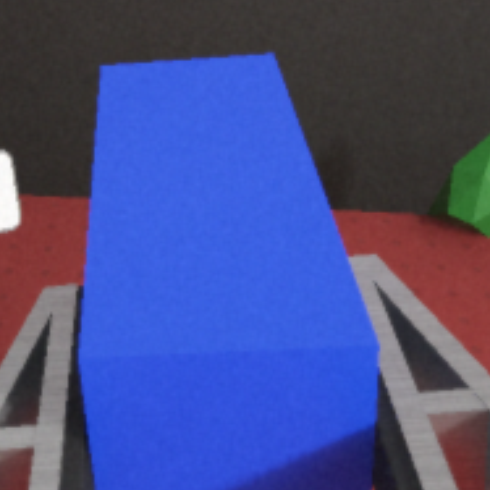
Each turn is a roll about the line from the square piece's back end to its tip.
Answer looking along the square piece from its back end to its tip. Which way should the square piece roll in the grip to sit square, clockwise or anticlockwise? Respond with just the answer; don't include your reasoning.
anticlockwise
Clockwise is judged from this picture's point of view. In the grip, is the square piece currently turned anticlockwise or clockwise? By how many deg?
3 degrees clockwise
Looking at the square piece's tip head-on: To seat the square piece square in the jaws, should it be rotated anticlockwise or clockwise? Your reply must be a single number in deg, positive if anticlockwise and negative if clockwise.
-3
